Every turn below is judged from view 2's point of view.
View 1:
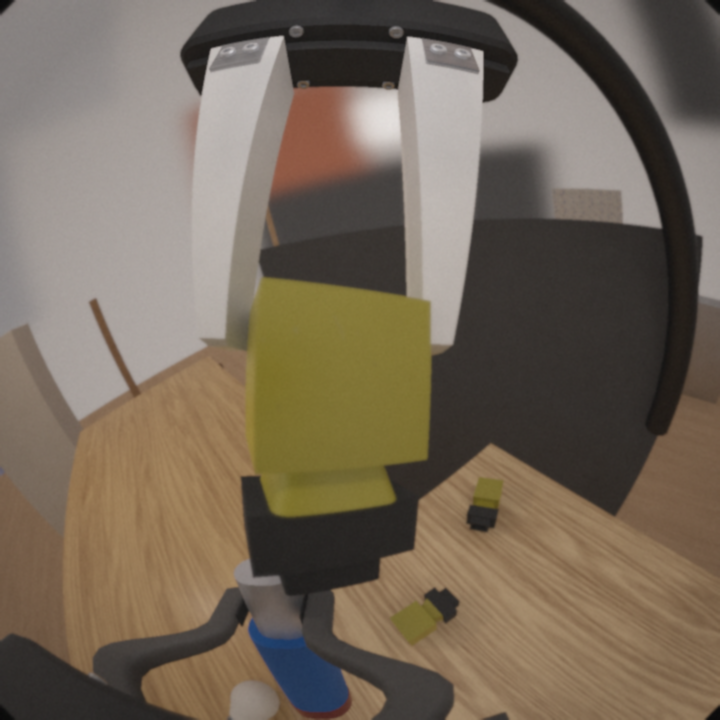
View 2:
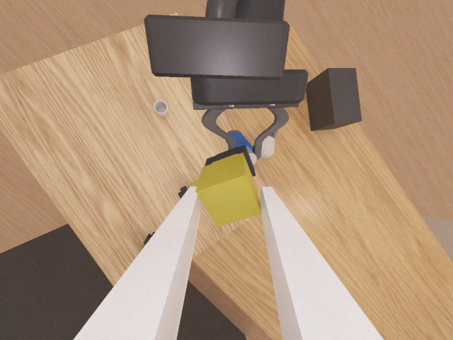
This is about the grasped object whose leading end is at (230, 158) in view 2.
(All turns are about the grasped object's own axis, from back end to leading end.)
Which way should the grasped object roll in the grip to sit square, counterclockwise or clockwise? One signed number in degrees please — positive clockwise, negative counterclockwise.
21.7
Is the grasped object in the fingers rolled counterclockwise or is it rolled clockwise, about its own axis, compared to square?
Counterclockwise
